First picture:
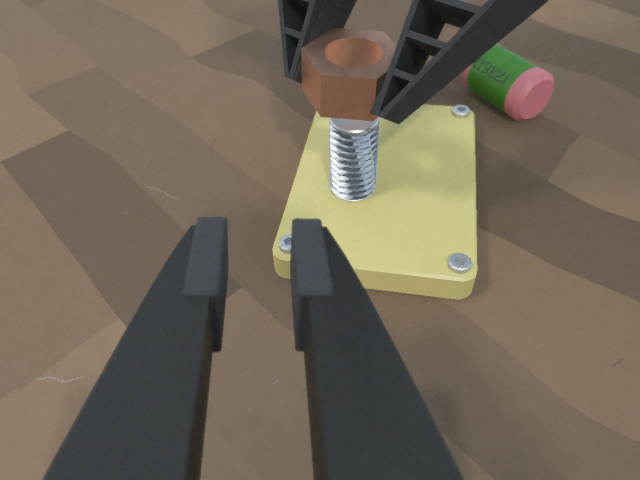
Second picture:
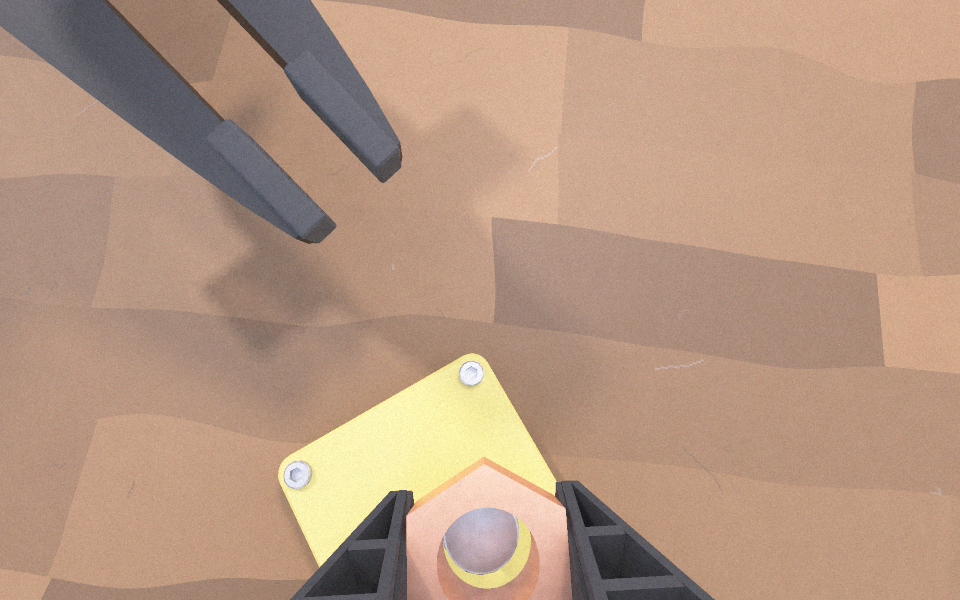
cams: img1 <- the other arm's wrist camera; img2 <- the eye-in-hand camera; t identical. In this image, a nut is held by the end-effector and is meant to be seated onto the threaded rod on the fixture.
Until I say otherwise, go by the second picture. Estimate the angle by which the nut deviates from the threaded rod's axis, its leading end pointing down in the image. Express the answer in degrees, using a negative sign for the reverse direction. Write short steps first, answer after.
Leading end at (487, 539)
10 mm back along its center line: (487, 555)
If it were straight, that would be at (490, 555)
The difference has a component of 0.1 px down in the image
At about 6.64 px/mm, that's 0.1 / 6.64 = 0.0 mm
Its rear end leans asin(0.0 / 10) = 0° that way
Final answer: 0

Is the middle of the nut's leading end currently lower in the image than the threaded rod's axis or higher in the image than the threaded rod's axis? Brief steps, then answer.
Leading end at (487, 539), threaded rod at (481, 532)
Gap along the axis ≈ 7.9 mm
Pushed straight on, it lands at (484, 529)
Its miss has a component of 3.3 px up in the image
Scale that way ≈ 5.38 px/mm
Offset = 3.3 / 5.38 = 0.6 mm
Final answer: higher

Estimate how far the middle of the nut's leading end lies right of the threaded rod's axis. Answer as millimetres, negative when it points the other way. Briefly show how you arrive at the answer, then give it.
Leading end at (487, 539), threaded rod at (481, 532)
Gap along the axis ≈ 7.9 mm
Pushed straight on, it lands at (484, 529)
Its miss has a component of 3.7 px right
Scale that way ≈ 4.97 px/mm
Offset = 3.7 / 4.97 = 0.7 mm
Final answer: 0.7
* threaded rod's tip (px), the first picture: (354, 116)
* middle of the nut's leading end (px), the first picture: (351, 94)
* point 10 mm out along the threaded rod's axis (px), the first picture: (354, 87)
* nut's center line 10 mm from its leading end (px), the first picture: (352, 63)
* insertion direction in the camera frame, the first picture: [0.04, 0.69, 0.73]
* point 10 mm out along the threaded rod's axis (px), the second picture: (483, 546)
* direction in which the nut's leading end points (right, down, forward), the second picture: [0.00, 0.22, 0.97]
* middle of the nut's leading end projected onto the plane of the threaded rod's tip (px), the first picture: (351, 116)
